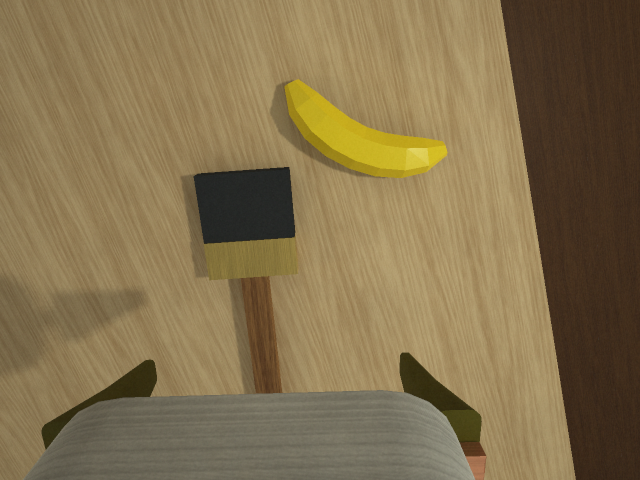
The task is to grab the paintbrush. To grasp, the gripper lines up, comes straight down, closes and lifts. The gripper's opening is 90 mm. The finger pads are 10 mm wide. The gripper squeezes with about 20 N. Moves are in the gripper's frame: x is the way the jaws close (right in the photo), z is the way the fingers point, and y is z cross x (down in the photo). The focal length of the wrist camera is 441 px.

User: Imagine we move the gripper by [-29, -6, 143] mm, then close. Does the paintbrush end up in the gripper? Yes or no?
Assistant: Yes
